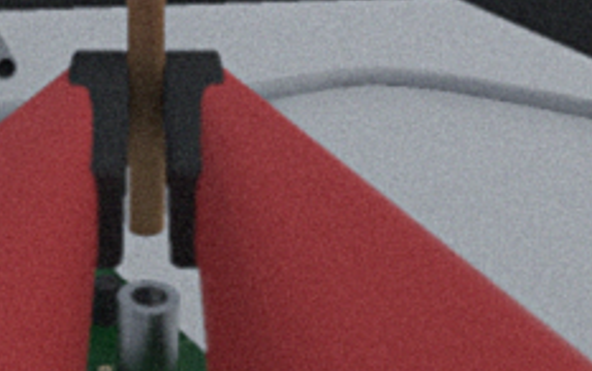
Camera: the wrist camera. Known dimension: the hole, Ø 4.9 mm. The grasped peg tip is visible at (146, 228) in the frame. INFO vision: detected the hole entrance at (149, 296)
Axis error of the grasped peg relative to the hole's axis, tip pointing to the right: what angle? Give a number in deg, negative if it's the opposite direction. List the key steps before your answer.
Tip at (146, 228)
20 mm back along its center line: (146, 72)
If it were straight, that would be at (152, 72)
The difference has a component of 6.8 px to the left
At about 8.23 px/mm, that's 6.8 / 8.23 = 0.8 mm
Its top leans asin(0.8 / 20) = 2° that way, so its tip points to the right
Final answer: +2
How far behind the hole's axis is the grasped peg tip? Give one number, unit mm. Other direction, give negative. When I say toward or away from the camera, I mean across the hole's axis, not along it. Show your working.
Tip at (146, 228), hole at (149, 296)
Gap along the axis ≈ 9.9 mm
Pushed straight in, it lands at (143, 302)
Its miss has a component of 6.7 px toward the viewer
Scale that way ≈ 4.34 px/mm
Offset = 6.7 / 4.34 = 1.5 mm
Final answer: -1.5
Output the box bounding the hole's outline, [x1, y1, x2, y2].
[130, 285, 168, 306]
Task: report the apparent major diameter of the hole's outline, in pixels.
38
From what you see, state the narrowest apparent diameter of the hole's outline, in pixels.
21
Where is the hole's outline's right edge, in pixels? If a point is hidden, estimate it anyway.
(168, 297)
